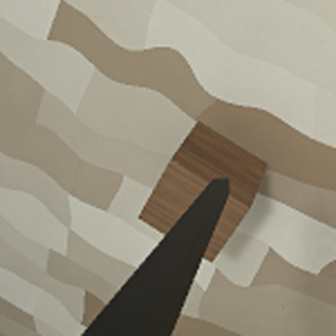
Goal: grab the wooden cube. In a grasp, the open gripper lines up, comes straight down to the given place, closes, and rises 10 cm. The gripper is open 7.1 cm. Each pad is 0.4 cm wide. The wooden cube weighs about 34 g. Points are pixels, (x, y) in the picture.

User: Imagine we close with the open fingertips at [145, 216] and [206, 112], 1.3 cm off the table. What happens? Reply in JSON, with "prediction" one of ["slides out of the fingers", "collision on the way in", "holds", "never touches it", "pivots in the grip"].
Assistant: {"prediction": "holds"}
